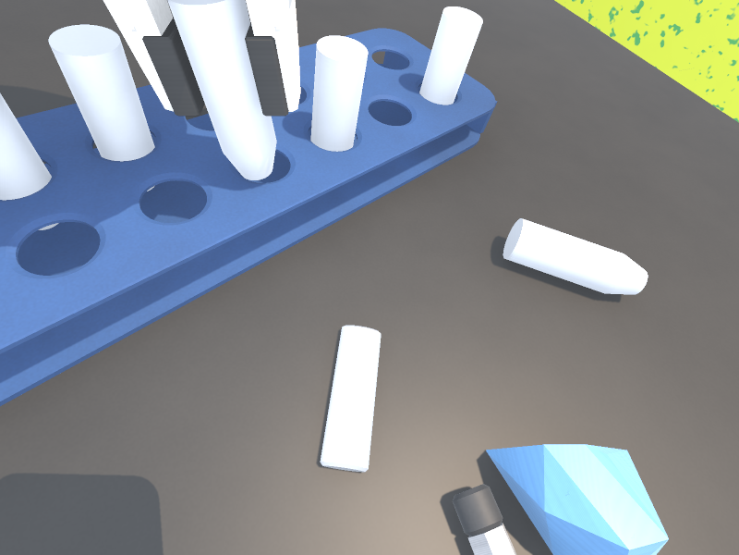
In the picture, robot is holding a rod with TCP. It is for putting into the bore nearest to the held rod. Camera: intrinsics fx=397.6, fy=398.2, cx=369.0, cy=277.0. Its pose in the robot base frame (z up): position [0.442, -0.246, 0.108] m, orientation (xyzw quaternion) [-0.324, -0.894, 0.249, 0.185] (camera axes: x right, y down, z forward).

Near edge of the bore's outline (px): (263, 180)
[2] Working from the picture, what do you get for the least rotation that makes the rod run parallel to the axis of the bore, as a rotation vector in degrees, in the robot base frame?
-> [-7, -7, 0]
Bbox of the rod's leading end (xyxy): [240, 159, 272, 180]
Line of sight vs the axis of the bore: 50°
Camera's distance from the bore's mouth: 13.8 cm
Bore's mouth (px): (262, 161)
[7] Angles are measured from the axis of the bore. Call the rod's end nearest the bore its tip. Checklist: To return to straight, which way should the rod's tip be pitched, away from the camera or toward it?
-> The tip should be pitched 2° away from the camera.
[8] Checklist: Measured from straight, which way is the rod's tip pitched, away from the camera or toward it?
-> The tip is pitched 2° toward the camera.
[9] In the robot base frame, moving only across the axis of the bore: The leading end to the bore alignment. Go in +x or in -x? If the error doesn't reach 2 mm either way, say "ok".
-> -x
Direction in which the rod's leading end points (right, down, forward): [0.00, 0.57, 0.82]
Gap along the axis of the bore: 3.0 mm
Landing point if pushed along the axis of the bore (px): (257, 177)
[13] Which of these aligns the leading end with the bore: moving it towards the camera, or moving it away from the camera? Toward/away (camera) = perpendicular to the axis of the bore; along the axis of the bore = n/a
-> Away
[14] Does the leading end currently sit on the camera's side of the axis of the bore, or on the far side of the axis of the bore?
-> Camera's side
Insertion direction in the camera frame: [-0.17, 0.57, 0.81]
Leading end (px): (256, 169)
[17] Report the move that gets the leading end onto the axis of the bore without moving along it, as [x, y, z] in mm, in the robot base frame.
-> [-5.4, -5.3, 0.0]
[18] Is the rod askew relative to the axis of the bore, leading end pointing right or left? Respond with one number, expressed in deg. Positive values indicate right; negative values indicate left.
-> 10
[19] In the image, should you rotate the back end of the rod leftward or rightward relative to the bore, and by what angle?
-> Rightward, 10°
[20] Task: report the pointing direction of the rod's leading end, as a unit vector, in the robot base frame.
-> [-0.12, 0.12, -0.99]
